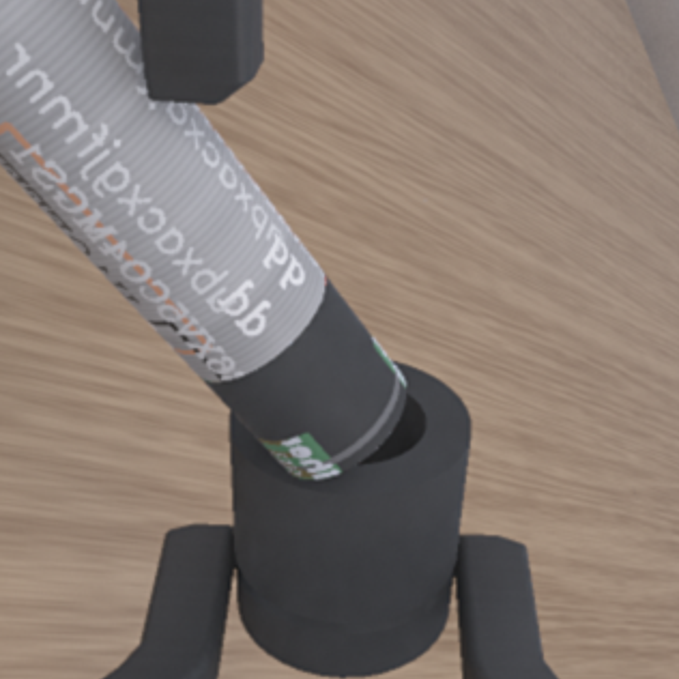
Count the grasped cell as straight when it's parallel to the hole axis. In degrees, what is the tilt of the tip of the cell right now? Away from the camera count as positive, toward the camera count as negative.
+8°

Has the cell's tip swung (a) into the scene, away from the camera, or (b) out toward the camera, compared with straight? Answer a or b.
a

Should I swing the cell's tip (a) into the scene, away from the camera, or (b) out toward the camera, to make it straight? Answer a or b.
b

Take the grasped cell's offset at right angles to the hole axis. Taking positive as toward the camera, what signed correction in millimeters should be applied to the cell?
-6.2 mm

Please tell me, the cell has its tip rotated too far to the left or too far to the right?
Too far to the right.

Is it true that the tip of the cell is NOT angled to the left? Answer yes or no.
yes

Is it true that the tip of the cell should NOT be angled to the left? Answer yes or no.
no

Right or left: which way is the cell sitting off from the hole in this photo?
left

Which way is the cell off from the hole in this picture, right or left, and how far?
Left, 0.7 mm

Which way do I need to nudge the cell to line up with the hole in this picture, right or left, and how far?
Right, 0.7 mm
